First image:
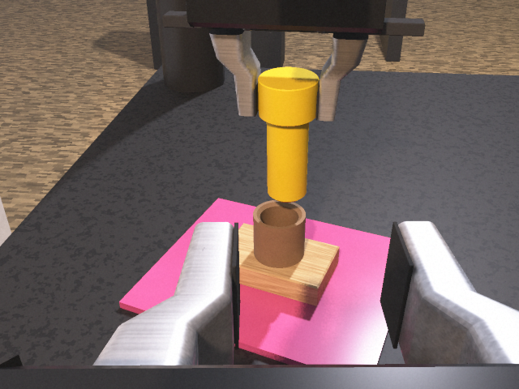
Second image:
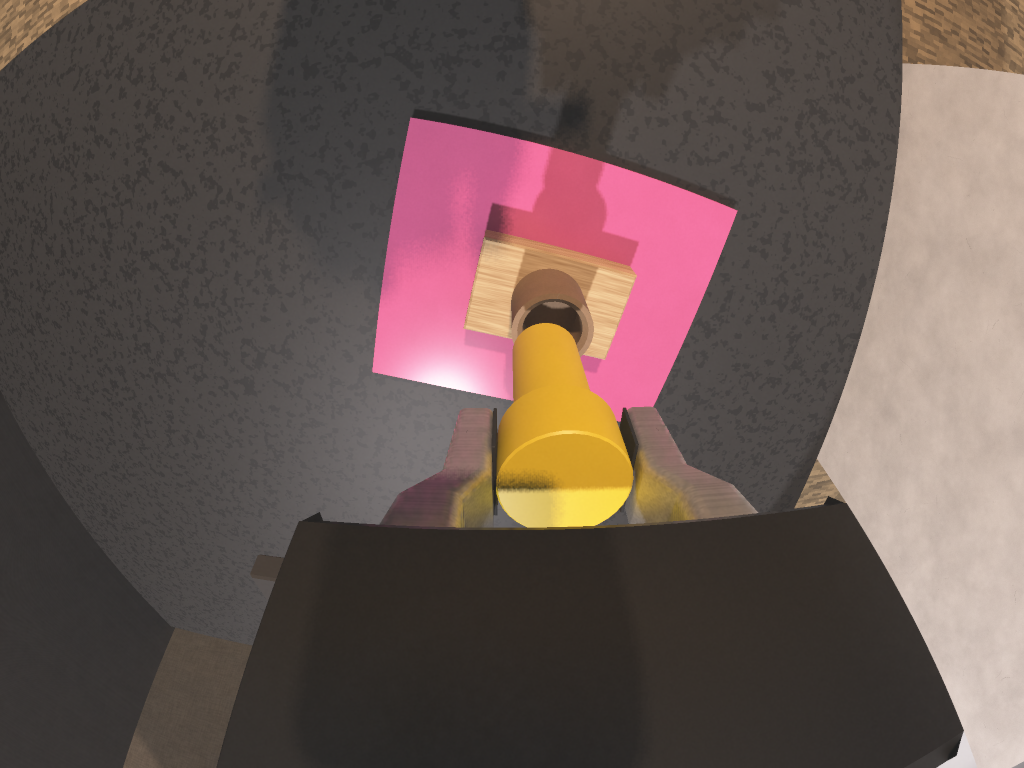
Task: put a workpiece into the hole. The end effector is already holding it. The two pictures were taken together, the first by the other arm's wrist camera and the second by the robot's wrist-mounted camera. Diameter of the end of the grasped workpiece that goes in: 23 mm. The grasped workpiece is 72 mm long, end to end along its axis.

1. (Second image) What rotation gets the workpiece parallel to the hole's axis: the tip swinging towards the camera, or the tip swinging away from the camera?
towards
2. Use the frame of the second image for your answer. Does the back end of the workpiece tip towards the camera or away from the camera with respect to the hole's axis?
towards
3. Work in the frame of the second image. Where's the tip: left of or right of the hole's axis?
left
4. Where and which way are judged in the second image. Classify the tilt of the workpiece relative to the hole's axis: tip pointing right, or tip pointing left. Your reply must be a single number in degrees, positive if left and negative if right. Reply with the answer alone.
1
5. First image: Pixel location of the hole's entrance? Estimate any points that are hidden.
x=279, y=213
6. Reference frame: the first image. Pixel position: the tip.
x=286, y=193
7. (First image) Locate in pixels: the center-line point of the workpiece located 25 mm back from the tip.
x=287, y=156
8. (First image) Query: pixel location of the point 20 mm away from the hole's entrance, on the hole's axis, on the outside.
x=279, y=185
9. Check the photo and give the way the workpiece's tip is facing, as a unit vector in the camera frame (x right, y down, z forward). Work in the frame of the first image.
[0.02, 0.82, 0.57]
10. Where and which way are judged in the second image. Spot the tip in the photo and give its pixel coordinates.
x=544, y=350
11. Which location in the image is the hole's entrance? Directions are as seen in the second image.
x=553, y=331
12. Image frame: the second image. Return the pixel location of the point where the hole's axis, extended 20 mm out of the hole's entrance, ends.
x=557, y=357
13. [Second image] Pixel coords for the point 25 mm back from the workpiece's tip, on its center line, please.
x=549, y=385
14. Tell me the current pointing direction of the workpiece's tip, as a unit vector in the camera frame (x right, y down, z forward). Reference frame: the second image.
[-0.01, -0.49, 0.87]
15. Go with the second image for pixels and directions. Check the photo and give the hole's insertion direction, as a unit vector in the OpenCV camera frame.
[-0.01, -0.54, 0.84]
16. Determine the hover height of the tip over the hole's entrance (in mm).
14.7
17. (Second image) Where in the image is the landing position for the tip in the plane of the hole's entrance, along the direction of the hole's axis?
x=541, y=332
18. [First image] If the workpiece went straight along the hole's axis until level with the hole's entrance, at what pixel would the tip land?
x=286, y=214
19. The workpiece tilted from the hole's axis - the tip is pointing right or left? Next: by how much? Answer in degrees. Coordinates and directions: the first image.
0°
